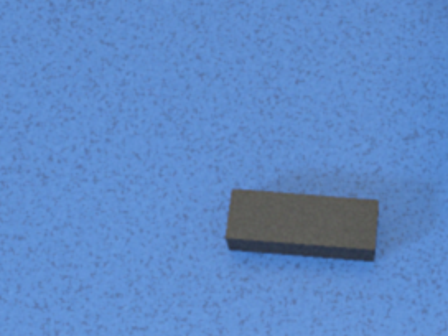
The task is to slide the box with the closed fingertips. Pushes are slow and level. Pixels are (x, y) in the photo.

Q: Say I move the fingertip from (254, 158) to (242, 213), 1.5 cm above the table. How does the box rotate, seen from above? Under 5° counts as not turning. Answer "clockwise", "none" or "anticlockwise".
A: anticlockwise
